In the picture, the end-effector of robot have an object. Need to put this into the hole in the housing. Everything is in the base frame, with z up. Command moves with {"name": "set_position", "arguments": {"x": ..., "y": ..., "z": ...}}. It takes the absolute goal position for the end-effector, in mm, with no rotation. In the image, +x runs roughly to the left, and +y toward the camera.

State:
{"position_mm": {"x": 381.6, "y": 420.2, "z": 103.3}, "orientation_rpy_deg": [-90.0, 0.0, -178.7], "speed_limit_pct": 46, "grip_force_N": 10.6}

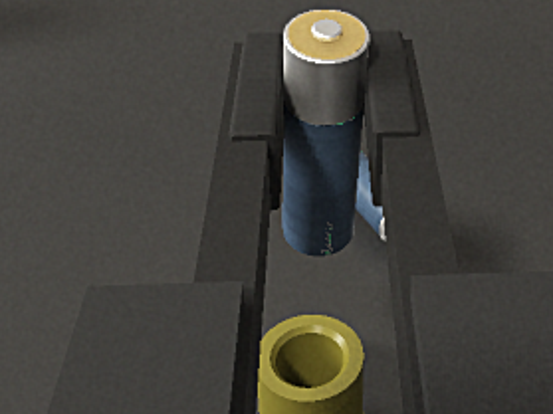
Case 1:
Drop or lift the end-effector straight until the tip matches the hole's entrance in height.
{"name": "set_position", "arguments": {"x": 381.6, "y": 420.2, "z": 69.1}}
